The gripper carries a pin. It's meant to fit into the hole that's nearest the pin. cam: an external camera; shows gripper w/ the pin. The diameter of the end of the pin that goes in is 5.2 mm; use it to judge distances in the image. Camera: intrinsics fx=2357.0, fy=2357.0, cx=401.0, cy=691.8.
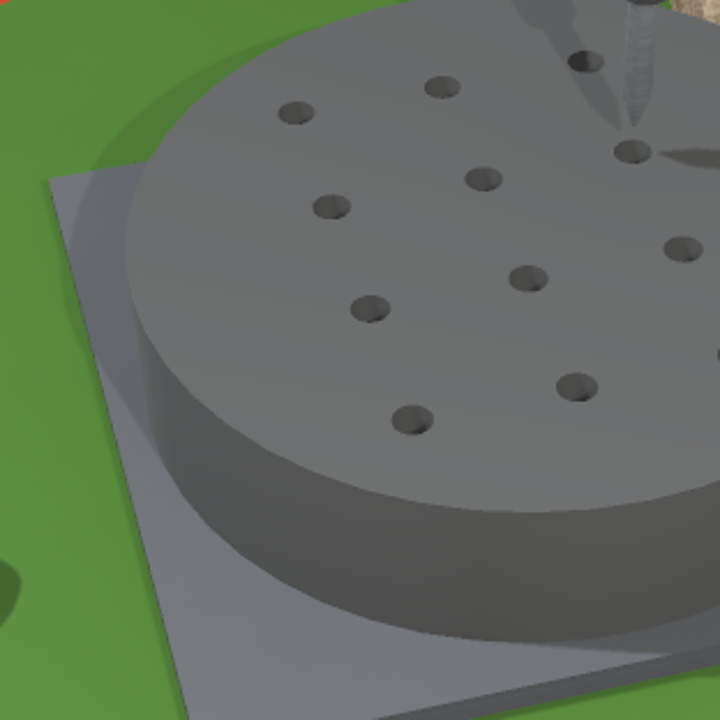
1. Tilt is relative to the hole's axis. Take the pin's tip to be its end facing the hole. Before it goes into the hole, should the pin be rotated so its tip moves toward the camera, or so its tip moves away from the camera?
It should be rotated so its tip moves toward the camera.
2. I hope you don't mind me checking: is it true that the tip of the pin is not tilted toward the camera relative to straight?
Yes
